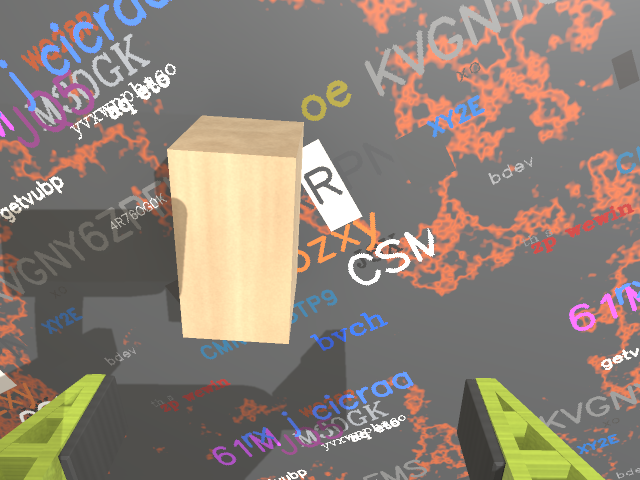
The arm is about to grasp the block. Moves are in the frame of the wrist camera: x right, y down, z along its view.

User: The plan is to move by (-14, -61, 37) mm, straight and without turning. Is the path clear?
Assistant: Yes

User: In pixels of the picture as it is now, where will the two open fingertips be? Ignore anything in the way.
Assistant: (126, 172) and (381, 172)

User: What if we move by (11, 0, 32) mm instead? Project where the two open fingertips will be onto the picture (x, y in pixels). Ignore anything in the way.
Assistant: (200, 367) and (465, 369)

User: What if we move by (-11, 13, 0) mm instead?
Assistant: (77, 457) and (414, 462)

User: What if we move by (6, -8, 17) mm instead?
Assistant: (169, 350) and (463, 353)

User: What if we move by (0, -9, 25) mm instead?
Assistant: (157, 342) and (435, 344)

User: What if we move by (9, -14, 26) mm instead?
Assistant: (190, 324) and (466, 326)

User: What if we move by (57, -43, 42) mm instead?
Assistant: (349, 227) and (600, 227)

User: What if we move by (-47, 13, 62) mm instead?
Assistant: (62, 380) and (282, 382)
